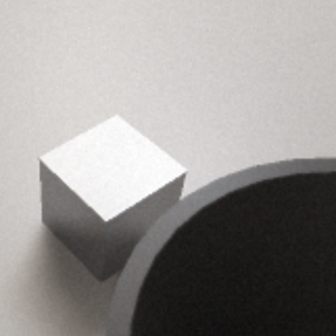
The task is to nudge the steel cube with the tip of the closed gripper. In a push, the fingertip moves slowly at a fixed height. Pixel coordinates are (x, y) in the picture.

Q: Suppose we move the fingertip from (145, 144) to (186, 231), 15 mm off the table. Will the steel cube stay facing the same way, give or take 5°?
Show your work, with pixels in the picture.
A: In the picture, it goes mostly down.
The center of mass is at (109, 198).
The push's line passes right of the center of mass.
Pushing down, right of the center of mass, turns it clockwise.
Answer: No
